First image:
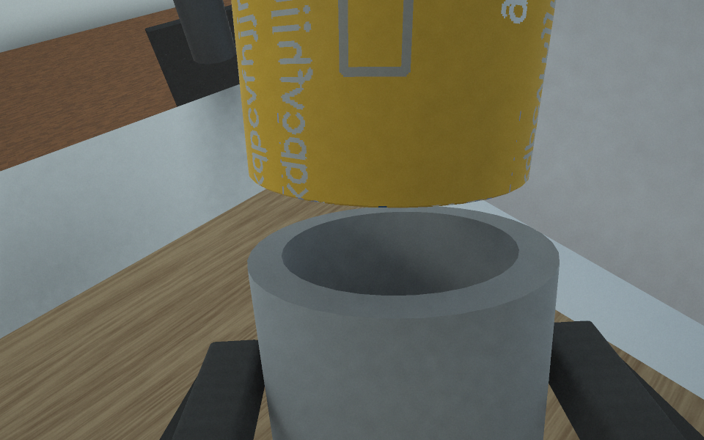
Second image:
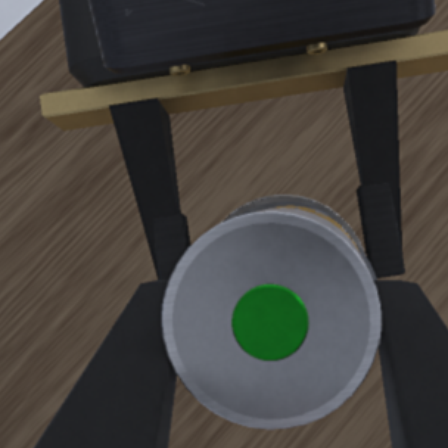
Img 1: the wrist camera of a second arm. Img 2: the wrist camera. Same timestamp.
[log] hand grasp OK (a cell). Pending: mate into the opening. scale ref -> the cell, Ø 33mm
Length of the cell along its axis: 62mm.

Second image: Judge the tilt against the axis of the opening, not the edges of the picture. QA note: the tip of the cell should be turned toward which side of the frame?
Left

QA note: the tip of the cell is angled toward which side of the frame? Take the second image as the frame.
Right

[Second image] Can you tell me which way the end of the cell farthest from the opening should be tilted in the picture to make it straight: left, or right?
Right

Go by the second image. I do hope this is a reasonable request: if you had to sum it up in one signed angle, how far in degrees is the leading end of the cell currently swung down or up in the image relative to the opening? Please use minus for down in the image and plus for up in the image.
-4°

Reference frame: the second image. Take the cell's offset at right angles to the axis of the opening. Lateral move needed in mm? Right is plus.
-0.6 mm

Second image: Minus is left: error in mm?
0.6 mm

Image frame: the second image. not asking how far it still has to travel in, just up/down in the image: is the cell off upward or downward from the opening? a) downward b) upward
b

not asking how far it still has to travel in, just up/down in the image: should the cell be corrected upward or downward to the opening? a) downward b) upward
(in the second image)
a
